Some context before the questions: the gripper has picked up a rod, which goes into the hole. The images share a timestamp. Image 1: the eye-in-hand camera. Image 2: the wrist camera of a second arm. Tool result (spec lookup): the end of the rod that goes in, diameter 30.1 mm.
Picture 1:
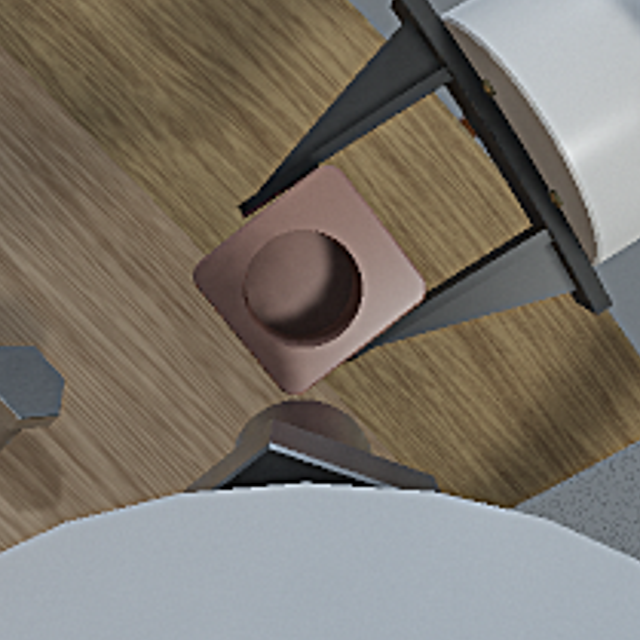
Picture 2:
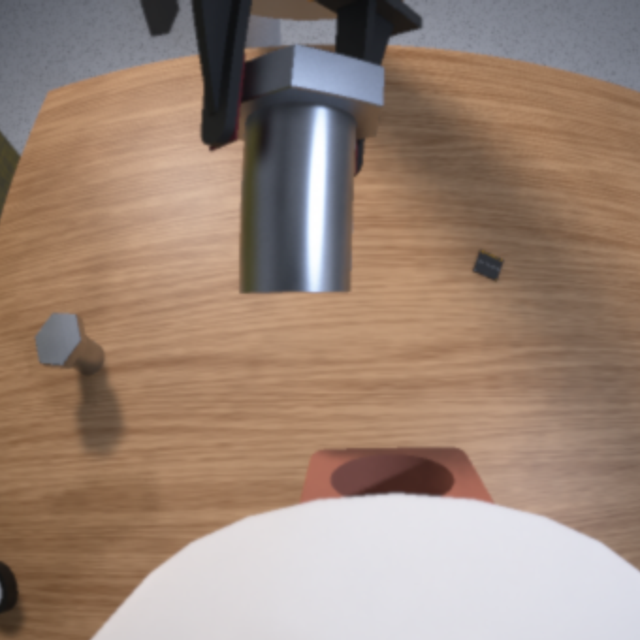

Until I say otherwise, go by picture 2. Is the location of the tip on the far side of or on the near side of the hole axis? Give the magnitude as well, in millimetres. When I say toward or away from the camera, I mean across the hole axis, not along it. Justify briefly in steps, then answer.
Tip at (295, 292), hole at (392, 477)
Gap along the axis ≈ 43.9 mm
Pushed straight in, it lands at (301, 446)
Its miss has a component of 34.3 px to the far side
Scale that way ≈ 1.43 px/mm
Offset = 34.3 / 1.43 = 24.0 mm
So: 24.0 mm to the far side
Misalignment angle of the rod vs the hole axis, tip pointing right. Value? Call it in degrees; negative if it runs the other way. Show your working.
Tip at (295, 292)
50 mm back along its center line: (301, 117)
If it were straight, that would be at (295, 114)
The difference has a component of 4.6 px right
At about 3.72 px/mm, that's 4.6 / 3.72 = 1.2 mm
Its tail end leans asin(1.2 / 50) = 1° that way, so its tip points left
So: -1
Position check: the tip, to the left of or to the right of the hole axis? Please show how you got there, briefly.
Tip at (295, 292), hole at (392, 477)
Gap along the axis ≈ 43.9 mm
Pushed straight in, it lands at (301, 446)
Its miss has a component of 88.9 px left
Scale that way ≈ 3.74 px/mm
Offset = 88.9 / 3.74 = 23.8 mm
So: Left
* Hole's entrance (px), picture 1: (303, 289)
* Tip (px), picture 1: (301, 469)
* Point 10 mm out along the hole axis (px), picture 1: (305, 292)
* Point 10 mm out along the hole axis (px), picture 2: (392, 438)
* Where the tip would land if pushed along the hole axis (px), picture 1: (293, 417)
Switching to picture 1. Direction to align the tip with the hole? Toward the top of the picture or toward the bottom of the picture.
Up
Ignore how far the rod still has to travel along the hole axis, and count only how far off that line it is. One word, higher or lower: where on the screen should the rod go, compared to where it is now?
higher
